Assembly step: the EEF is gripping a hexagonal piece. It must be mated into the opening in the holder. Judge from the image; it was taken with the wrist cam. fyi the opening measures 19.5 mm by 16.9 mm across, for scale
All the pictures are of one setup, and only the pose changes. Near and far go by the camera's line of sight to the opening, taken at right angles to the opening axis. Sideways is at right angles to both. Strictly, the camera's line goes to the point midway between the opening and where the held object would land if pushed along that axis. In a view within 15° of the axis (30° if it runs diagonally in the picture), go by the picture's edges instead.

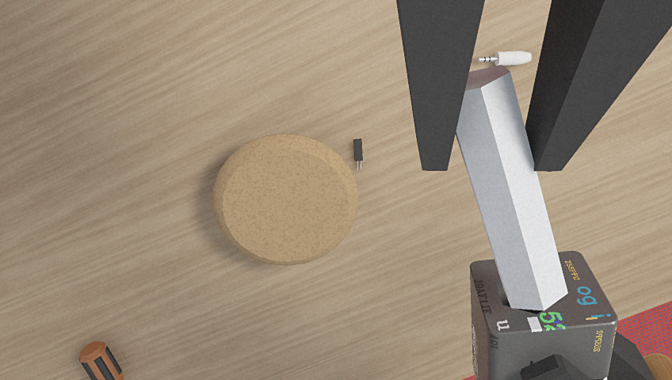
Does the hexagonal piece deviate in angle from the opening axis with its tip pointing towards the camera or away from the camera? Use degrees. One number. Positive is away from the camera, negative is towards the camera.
-6

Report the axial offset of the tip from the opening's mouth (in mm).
8.1 mm

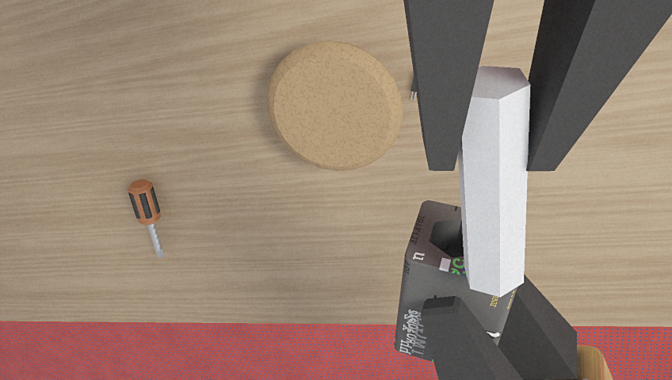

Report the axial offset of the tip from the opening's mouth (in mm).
4.0 mm

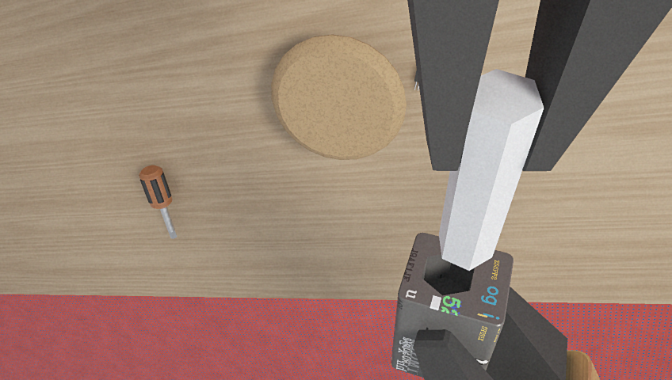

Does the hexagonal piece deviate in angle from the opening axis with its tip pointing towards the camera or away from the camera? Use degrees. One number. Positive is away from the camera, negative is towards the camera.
8

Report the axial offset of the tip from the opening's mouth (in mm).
21.6 mm

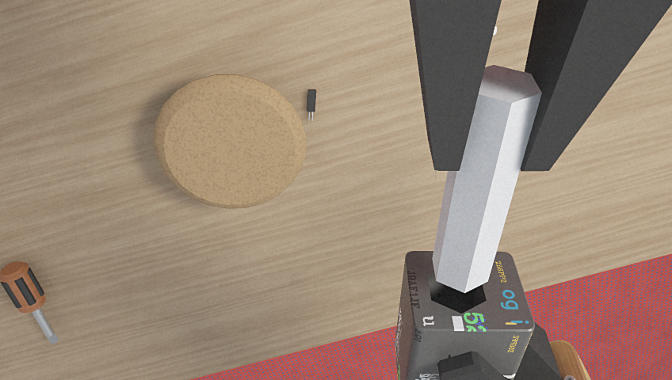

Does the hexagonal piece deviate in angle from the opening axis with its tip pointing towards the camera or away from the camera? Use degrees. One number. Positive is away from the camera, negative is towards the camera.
0

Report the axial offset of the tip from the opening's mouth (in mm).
7.7 mm

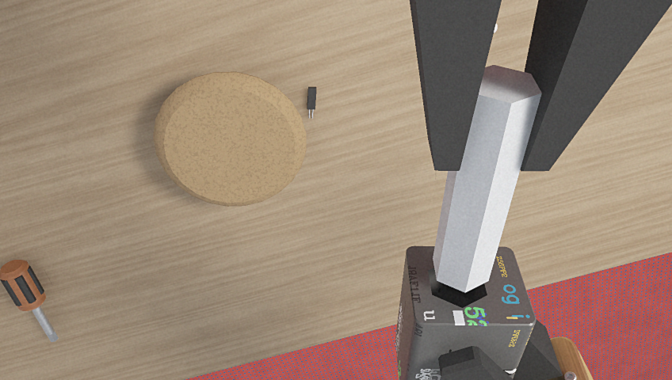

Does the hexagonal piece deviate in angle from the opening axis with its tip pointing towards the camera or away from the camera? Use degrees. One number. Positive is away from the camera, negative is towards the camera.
0

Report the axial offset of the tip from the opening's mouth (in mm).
6.2 mm

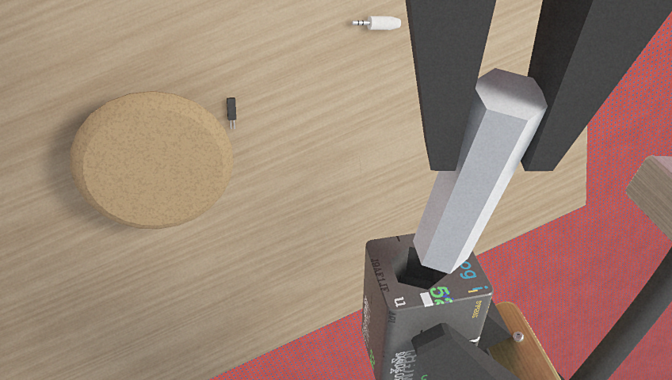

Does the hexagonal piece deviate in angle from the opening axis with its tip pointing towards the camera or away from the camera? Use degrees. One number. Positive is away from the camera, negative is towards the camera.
8

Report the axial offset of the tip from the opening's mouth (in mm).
12.3 mm

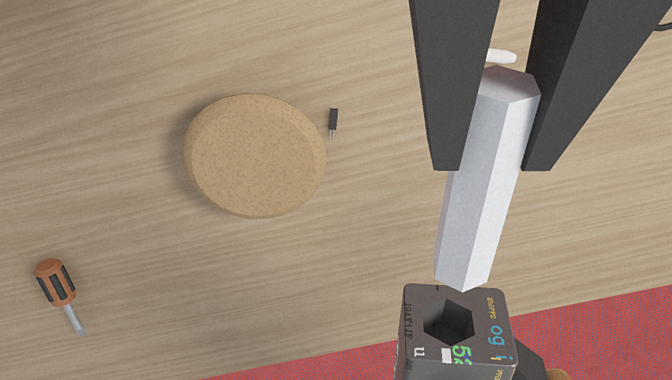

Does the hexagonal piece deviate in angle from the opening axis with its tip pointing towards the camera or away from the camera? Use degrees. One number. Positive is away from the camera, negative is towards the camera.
0

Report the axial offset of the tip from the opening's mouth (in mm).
26.9 mm
